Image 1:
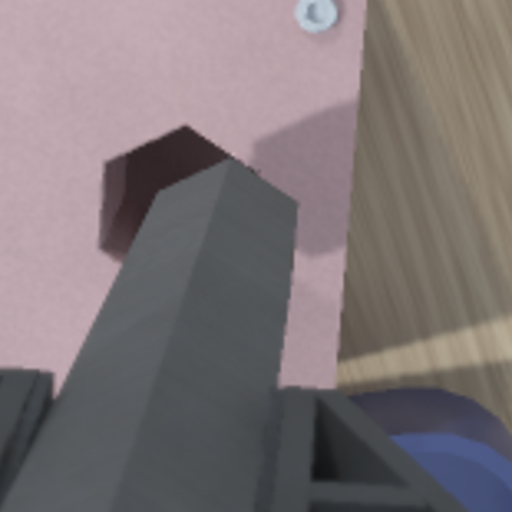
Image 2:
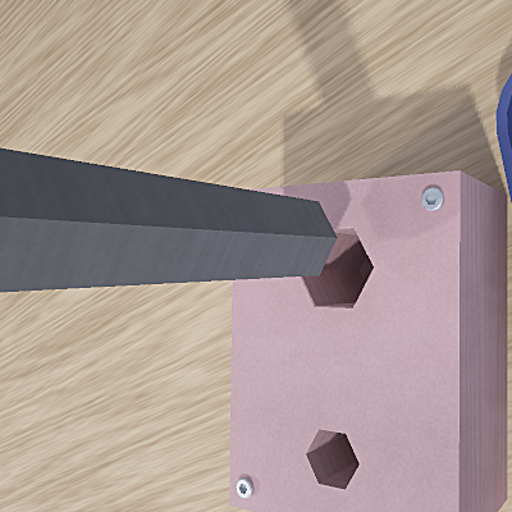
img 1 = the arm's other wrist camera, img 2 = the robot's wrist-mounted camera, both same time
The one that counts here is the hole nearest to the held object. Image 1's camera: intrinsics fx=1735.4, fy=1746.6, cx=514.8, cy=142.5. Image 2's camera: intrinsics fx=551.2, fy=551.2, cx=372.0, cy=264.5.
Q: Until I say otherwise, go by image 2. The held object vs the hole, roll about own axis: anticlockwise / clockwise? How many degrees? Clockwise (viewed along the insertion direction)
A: 0°
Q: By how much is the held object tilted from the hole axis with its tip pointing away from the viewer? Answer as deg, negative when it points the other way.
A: +1
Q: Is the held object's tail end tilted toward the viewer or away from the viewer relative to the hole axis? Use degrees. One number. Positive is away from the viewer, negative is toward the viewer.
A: -1
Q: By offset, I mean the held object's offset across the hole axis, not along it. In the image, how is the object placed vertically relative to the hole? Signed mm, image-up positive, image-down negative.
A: +5.5 mm
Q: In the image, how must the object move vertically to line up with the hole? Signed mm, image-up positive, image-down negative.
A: -5.5 mm
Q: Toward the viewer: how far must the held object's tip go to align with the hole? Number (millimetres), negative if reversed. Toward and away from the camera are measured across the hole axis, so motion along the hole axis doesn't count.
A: +0.9
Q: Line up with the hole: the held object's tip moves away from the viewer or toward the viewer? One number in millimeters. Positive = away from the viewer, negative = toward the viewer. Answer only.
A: -0.9
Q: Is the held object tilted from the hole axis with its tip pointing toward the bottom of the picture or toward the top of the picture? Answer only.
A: up
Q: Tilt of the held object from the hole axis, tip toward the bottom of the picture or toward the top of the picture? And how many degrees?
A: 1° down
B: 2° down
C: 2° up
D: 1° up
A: C
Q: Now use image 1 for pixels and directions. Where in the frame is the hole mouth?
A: (180, 211)
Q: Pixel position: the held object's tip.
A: (226, 235)
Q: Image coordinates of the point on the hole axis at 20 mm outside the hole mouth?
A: (167, 255)
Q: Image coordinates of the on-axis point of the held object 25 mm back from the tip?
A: (206, 302)
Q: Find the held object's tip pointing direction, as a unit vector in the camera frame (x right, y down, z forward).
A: [-0.09, -0.20, 0.98]
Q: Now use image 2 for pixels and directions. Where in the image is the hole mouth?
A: (333, 267)
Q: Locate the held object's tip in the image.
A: (301, 239)
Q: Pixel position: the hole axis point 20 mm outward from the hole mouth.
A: (277, 265)
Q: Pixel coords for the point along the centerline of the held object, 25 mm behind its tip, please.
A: (213, 234)
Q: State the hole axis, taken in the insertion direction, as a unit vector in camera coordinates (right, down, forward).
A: [0.47, 0.02, 0.88]
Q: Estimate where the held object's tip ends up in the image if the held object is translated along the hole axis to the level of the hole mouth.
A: (332, 242)
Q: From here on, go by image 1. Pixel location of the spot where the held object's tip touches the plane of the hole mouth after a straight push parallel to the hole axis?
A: (229, 211)
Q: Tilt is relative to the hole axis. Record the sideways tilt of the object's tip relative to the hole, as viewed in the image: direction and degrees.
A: Right, 2°
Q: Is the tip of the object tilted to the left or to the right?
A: The tip is tilted to the right.
